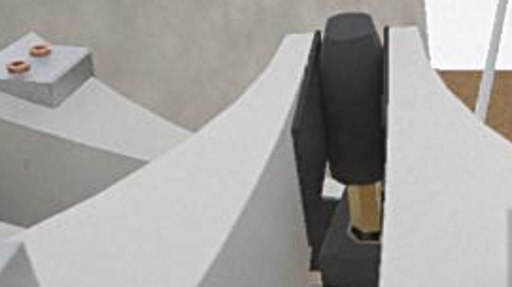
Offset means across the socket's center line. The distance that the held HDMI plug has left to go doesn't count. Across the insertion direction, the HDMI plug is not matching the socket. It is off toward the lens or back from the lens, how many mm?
Toward the lens, 2.0 mm.
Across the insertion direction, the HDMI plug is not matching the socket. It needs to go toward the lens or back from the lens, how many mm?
Back from the lens, 2.0 mm.
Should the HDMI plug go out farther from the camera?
Yes
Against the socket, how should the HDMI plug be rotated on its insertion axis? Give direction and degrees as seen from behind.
Clockwise 9°
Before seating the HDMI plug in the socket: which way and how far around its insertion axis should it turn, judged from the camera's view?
clockwise 9°
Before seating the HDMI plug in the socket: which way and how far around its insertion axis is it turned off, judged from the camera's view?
counterclockwise 9°
